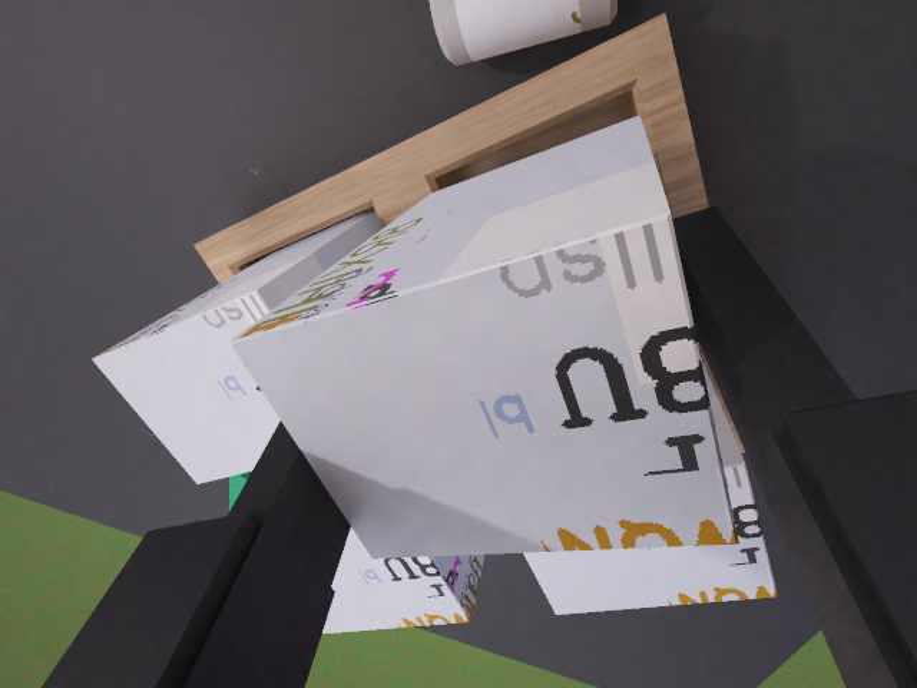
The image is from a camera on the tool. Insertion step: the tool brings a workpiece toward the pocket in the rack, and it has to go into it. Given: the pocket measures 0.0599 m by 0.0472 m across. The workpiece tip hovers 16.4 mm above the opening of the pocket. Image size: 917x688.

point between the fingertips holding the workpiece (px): [514, 308]
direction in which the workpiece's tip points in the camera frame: [0.25, -0.50, 0.83]
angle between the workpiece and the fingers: 11.2°
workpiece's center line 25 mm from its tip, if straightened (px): [545, 268]
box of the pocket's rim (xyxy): [432, 89, 675, 313]
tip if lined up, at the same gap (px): [550, 231]
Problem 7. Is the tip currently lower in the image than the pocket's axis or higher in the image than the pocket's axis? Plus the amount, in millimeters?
1.4 mm lower
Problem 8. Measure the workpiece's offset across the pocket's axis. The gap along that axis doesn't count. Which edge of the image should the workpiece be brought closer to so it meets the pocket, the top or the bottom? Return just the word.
top
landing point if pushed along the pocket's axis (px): [554, 221]
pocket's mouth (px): [553, 216]
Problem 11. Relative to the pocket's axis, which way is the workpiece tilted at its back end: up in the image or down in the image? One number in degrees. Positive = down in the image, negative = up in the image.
1.5
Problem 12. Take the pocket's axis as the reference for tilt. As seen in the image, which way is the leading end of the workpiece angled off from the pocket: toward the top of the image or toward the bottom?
top
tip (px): [551, 237]
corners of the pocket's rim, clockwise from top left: [432, 179], [632, 89], [675, 254], [492, 313]
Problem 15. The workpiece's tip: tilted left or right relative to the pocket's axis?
right
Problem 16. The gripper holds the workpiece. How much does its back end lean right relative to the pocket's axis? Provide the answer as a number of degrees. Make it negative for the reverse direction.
-3.6
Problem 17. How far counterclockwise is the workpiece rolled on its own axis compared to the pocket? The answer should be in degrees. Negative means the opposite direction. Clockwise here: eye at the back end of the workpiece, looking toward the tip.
-2.4
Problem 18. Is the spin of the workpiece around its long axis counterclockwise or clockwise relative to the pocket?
clockwise
